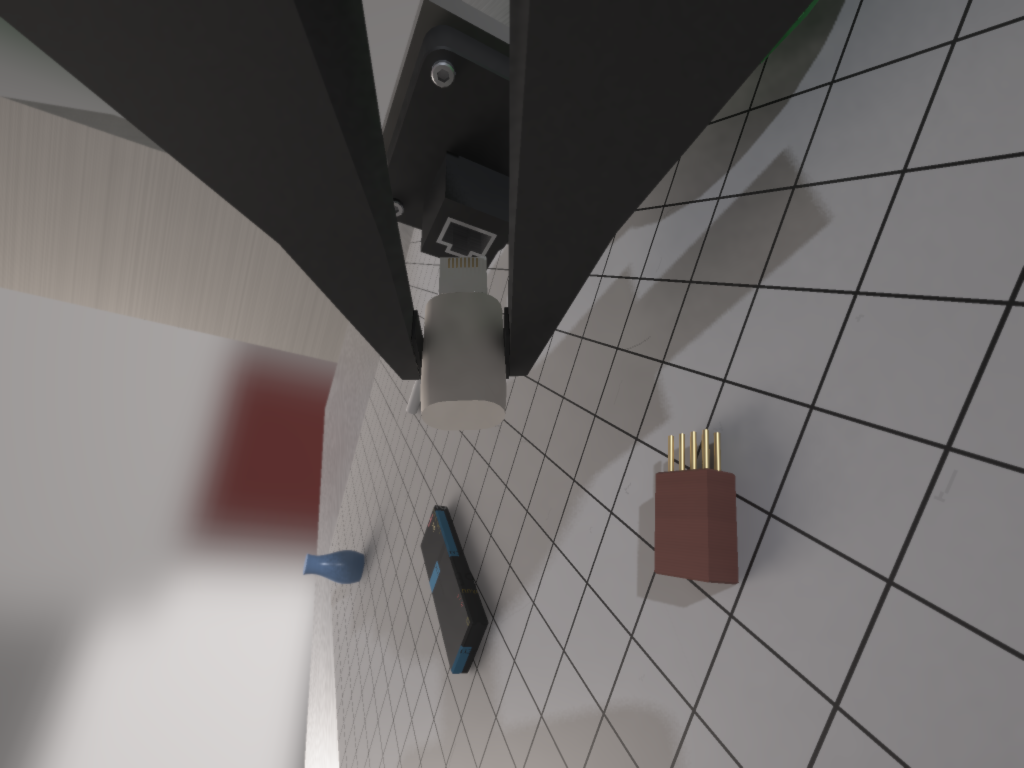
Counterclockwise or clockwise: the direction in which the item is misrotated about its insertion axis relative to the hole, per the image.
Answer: counterclockwise
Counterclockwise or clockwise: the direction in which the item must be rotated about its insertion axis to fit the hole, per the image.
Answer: clockwise
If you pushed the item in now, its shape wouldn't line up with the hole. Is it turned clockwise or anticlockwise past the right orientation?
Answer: It's turned anticlockwise past it.
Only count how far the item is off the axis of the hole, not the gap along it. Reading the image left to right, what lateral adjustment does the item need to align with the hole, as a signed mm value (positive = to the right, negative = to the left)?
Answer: +1 mm
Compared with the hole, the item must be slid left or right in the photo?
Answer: Right
